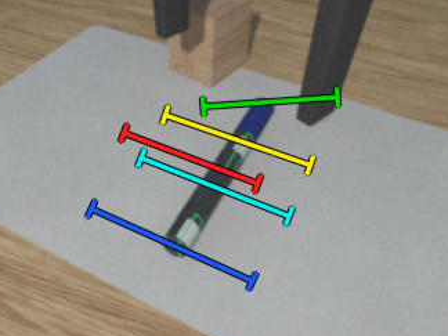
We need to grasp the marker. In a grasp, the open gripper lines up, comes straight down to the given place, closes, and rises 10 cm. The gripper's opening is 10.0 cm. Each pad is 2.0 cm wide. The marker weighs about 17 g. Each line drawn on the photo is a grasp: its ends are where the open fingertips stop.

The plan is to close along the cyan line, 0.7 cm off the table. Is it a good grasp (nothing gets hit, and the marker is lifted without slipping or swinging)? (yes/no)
yes
